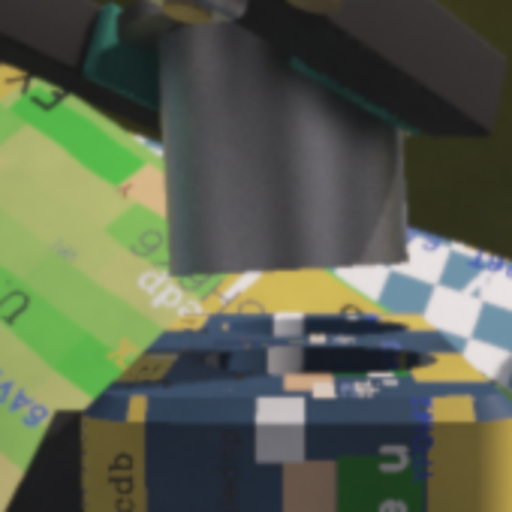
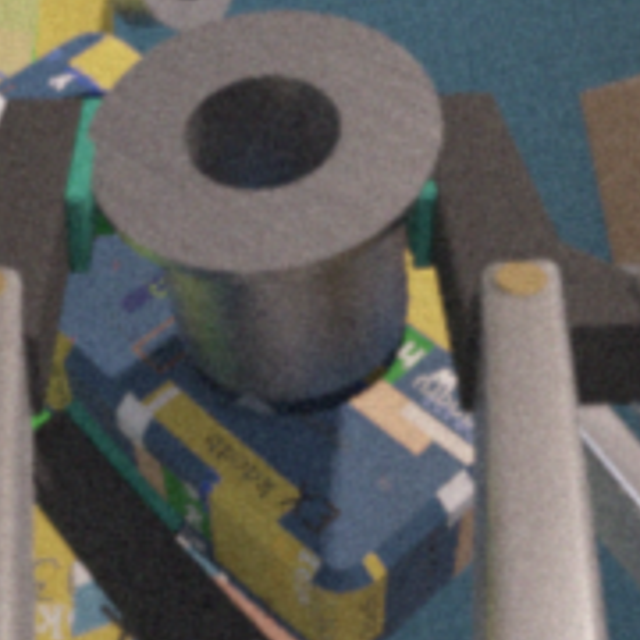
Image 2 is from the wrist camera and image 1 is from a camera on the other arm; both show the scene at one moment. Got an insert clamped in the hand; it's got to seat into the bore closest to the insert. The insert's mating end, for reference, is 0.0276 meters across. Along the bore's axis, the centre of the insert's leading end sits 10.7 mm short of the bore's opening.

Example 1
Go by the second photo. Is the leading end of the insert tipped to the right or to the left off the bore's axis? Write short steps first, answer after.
Leading end at x=292, y=303
20 mm back along its center line: x=272, y=193
If it were straight, that would be at x=287, y=192
The difference has a component of 14.9 px to the left
At about 9.28 px/mm, that's 14.9 / 9.28 = 1.6 mm
Its rear end leans asin(1.6 / 20) = 5° that way, so its leading end points to the right
Answer: Right
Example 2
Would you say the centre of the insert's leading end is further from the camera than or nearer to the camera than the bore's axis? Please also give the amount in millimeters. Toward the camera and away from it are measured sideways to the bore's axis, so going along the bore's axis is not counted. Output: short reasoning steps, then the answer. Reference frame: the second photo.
The second photo: leading end at x=292, y=303, bore at x=294, y=322
The first photo: leading end at x=289, y=270, bore at x=320, y=359
Let g be the gap along the axis, d the offset away from the second photo's camera, and s the offset to the right in the second photo
s ≈ -0.2 mm
In the second photo it looks 2.3 mm out along the axis: 0.59 g + 0.81 d = 2.3
In the first photo it looks 10.2 mm out along the axis: 0.99 g + 0.09 d - 0.08 s = 10.2
Solving: g = 10.7 mm, d = -5.0 mm
Answer: 5.0 mm nearer
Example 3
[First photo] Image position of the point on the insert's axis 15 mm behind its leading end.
x=282, y=140
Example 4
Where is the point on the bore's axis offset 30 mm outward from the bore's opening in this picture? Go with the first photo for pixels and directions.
x=320, y=104
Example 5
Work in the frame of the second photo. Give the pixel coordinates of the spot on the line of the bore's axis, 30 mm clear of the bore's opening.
x=288, y=162
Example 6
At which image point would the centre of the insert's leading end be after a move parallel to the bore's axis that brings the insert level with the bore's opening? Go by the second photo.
x=294, y=355
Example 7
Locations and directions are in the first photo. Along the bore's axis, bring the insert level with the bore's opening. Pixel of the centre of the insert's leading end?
x=289, y=363
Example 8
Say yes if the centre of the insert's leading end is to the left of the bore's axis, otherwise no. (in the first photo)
Yes
